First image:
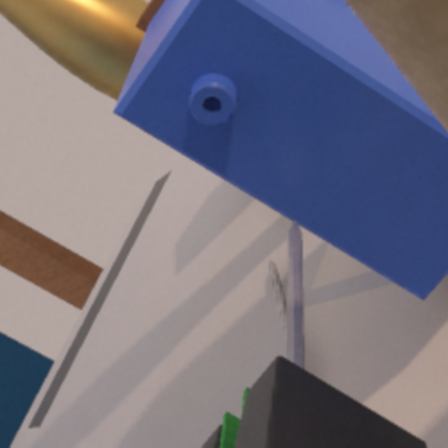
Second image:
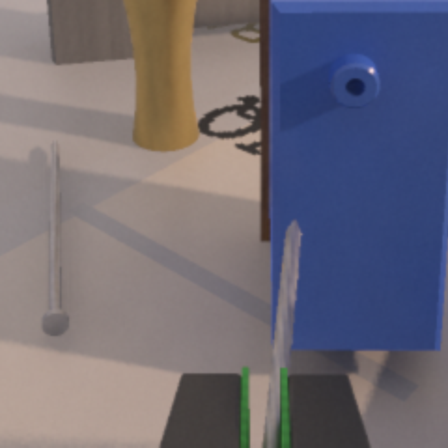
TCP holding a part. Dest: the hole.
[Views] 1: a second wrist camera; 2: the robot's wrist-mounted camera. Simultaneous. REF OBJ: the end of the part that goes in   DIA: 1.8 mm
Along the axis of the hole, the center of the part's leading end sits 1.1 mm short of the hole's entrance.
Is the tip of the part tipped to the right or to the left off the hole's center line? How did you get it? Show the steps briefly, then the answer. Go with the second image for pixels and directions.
Tip at (294, 220)
30 mm back along its center line: (275, 415)
If it were straight, that would be at (305, 404)
The difference has a component of 31.5 px to the left
At about 10.98 px/mm, that's 31.5 / 10.98 = 2.9 mm
Its back end leans asin(2.9 / 30) = 6° that way, so its tip points to the right
=> Right
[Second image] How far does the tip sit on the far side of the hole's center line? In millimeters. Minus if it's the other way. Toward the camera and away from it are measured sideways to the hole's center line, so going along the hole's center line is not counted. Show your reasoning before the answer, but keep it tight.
The second image: tip at (294, 220), hole at (355, 87)
The first image: tip at (294, 221), hole at (212, 105)
Let g be the gap along the axis, d the offset away from the second image's camera, and s the offset to the right in the second image
s ≈ -9.1 mm
In the second image it looks 14.1 mm out along the axis: 0.43 g + 0.9 d + 0.09 s = 14.1
In the first image it looks 12.6 mm across the axis (right is positive): 0.95 d + 0.3 s = 12.6
Solving: g = 0.9 mm, d = 16.1 mm
=> +16.1
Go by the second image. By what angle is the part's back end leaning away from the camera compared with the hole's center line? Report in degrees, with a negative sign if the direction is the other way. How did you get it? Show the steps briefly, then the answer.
If it were straight, the part would be seen about 33° from end-on
It's seen about 36° from end-on
Its back end leans 36 - 33 = 3° further from the camera, so its tip points nearer to the camera
=> +3
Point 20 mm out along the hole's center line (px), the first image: (198, 188)
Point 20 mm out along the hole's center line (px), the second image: (375, 176)
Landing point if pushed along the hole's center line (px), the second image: (294, 214)
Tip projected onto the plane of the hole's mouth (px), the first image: (294, 216)
